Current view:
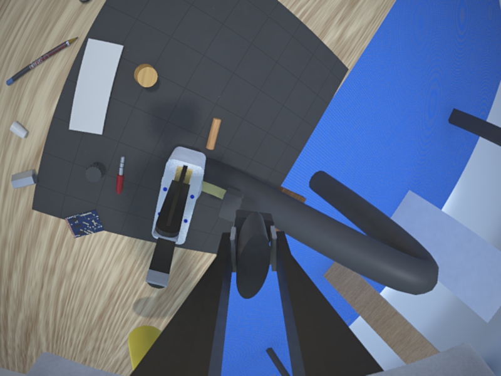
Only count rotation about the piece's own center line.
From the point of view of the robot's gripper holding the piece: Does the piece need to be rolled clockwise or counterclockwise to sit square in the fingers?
Counterclockwise
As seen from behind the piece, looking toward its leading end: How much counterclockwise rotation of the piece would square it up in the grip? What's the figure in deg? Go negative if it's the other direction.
11
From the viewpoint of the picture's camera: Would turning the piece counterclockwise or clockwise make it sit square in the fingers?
Counterclockwise
